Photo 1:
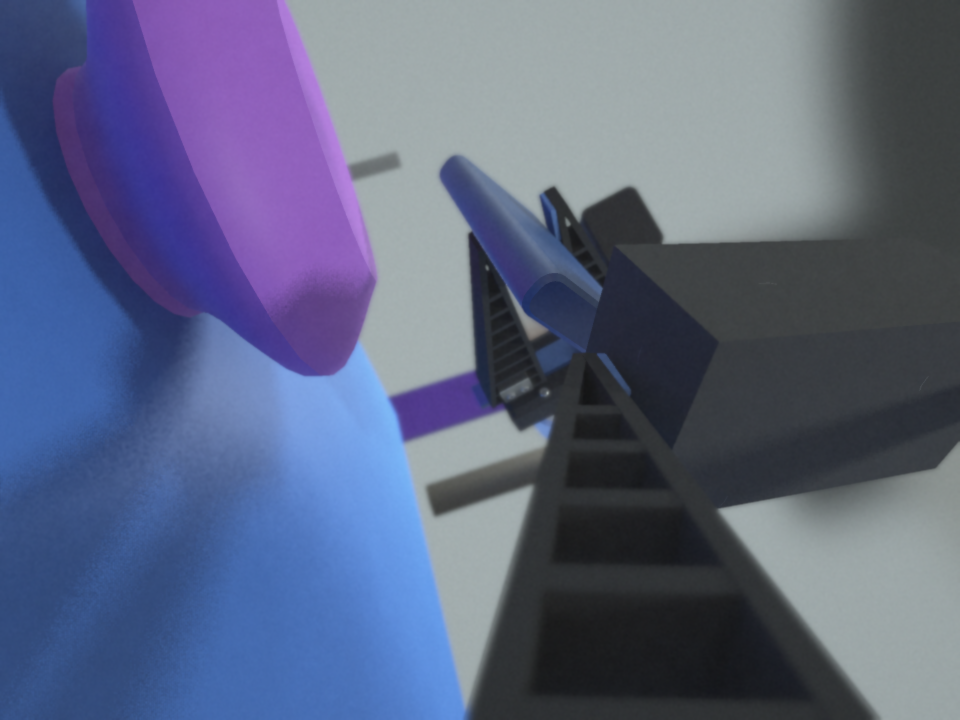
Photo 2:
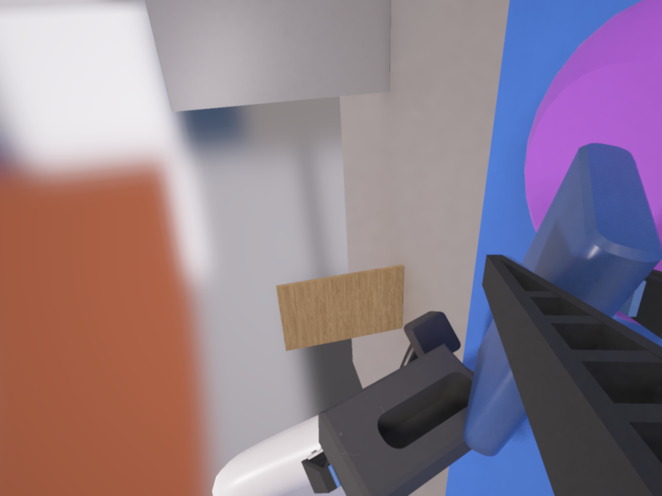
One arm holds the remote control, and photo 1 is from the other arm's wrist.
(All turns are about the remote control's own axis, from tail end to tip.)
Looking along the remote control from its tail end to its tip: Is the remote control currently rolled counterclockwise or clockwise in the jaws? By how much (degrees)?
25° clockwise

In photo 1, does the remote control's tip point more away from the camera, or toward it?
Toward

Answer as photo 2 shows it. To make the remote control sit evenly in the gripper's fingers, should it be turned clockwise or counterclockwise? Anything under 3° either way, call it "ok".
Counterclockwise

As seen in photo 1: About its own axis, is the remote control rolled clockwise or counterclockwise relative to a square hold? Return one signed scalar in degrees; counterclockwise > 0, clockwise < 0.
25
